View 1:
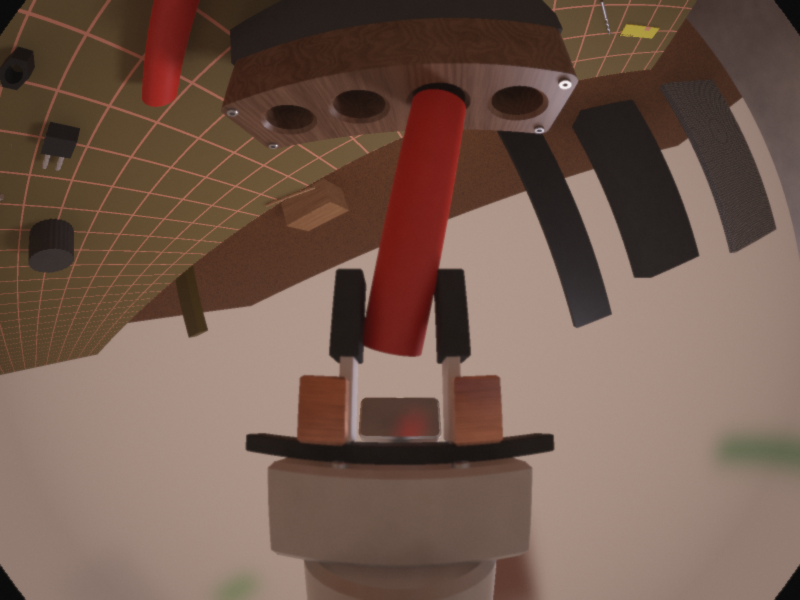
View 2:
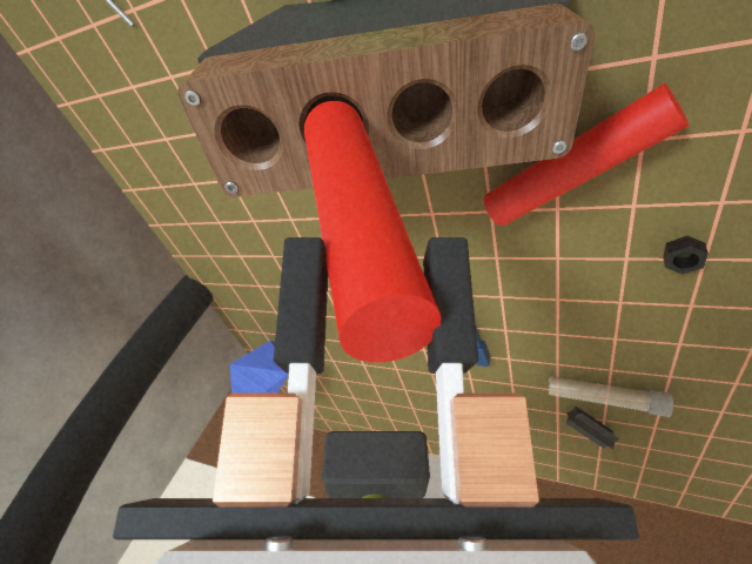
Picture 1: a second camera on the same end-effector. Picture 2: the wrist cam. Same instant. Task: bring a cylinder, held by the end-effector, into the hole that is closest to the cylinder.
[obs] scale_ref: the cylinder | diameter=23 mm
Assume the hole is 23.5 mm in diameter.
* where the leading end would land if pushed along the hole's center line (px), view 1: (438, 101)
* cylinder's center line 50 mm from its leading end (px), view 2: (354, 201)
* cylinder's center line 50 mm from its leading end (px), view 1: (418, 211)
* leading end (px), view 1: (438, 106)
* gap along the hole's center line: 2.4 mm
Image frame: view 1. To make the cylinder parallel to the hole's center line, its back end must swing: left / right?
right
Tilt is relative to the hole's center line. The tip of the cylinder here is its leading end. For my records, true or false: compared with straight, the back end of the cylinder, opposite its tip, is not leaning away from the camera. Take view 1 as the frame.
True
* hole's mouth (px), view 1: (438, 101)
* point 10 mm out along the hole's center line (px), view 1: (439, 120)
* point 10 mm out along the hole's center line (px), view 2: (332, 139)
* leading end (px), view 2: (333, 130)
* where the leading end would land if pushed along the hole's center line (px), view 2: (334, 128)
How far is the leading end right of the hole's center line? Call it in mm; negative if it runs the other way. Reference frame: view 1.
0.0
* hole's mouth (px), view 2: (334, 128)
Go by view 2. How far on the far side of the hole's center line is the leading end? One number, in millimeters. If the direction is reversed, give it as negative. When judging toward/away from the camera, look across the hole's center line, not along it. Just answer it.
0.0
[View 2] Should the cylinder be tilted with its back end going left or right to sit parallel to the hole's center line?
left
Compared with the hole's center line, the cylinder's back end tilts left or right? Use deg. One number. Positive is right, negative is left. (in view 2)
11
